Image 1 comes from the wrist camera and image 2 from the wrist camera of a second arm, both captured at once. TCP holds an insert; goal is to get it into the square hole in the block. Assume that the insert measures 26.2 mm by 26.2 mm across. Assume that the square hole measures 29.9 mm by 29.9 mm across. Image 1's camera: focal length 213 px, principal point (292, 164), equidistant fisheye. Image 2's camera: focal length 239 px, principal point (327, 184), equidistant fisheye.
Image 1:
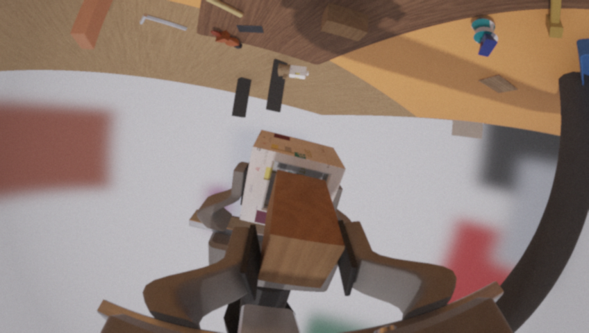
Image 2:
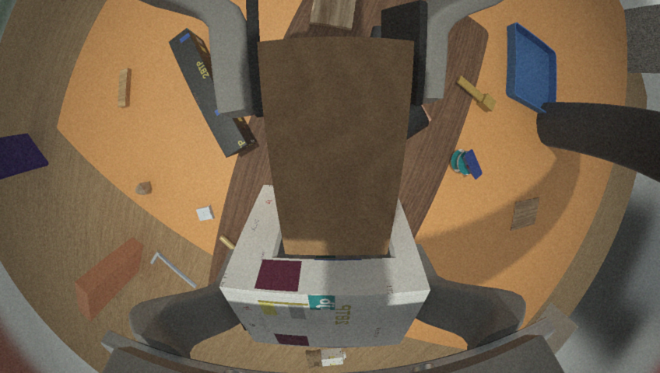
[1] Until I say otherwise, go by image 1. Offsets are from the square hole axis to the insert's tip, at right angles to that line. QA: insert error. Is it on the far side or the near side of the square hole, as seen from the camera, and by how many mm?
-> Far side, 1.7 mm

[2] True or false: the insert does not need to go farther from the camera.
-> True

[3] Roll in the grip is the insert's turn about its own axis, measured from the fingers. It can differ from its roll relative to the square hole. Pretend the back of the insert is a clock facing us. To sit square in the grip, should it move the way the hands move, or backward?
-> It should move backward, 17°.

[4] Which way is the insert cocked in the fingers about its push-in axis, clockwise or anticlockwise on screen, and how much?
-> clockwise, 17°

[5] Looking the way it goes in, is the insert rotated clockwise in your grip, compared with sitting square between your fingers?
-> Yes
